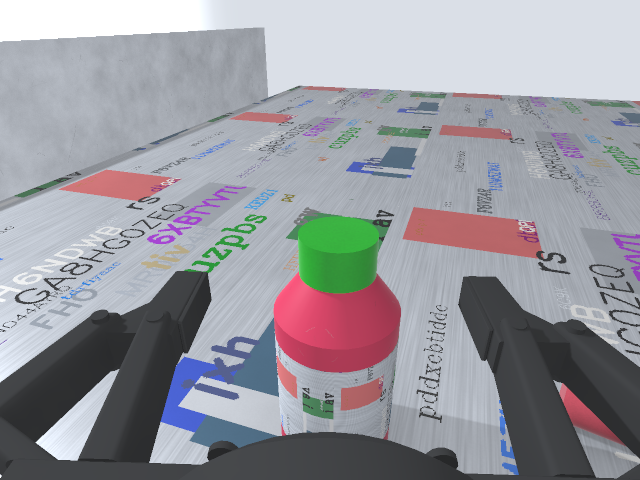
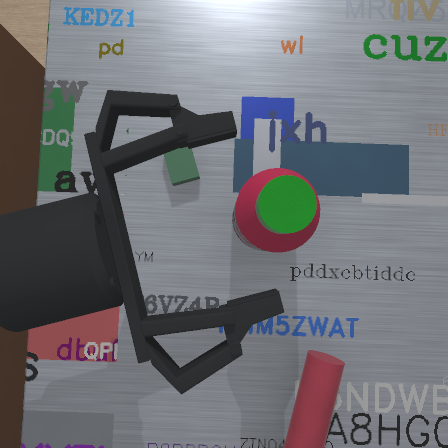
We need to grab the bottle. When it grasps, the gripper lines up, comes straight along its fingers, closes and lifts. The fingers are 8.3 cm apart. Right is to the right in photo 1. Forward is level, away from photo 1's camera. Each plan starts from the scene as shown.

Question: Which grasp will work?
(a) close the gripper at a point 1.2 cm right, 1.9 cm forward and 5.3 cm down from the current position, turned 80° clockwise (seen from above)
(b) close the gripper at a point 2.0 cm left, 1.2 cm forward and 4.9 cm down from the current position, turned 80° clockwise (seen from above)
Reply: (a)

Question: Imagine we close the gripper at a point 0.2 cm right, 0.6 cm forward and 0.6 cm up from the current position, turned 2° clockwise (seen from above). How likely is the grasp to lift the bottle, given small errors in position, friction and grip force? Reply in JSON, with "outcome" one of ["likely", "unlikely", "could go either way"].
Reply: {"outcome": "could go either way"}

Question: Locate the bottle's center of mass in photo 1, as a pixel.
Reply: [335, 360]

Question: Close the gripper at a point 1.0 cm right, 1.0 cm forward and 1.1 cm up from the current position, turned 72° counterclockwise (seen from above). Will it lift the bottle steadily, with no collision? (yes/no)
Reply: no

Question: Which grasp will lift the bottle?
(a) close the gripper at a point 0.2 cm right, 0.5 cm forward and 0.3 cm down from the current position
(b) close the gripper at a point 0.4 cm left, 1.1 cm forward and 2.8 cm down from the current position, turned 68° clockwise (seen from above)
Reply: (b)
